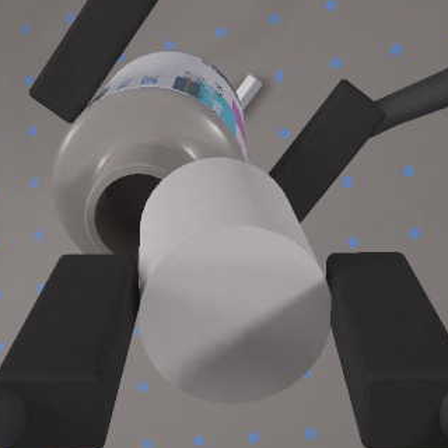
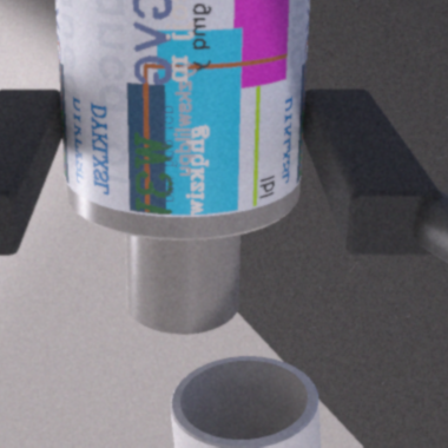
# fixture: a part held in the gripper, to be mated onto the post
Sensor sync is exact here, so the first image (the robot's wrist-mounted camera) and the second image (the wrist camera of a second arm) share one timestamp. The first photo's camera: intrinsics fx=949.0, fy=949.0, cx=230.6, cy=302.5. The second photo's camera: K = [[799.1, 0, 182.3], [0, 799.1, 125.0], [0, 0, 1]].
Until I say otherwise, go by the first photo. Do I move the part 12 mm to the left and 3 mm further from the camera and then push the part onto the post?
Not yet. Swing the part's rear end 5 degrees to the left, pivoting on its leading end. Then make that move, and slide it straight on.
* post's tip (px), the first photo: (140, 218)
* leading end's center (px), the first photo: (217, 232)
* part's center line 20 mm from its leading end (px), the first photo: (228, 283)
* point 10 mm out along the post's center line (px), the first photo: (134, 237)
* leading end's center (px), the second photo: (243, 397)
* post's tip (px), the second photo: (182, 304)
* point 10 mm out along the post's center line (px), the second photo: (182, 359)
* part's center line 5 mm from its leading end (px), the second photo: (245, 424)
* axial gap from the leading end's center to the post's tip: 11 mm
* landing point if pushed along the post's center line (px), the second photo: (245, 333)
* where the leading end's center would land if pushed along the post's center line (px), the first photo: (218, 212)
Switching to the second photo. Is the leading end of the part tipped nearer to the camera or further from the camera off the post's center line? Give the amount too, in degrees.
further, 1 degree
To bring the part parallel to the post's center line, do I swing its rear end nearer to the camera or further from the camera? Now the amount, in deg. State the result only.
further, 1 degree
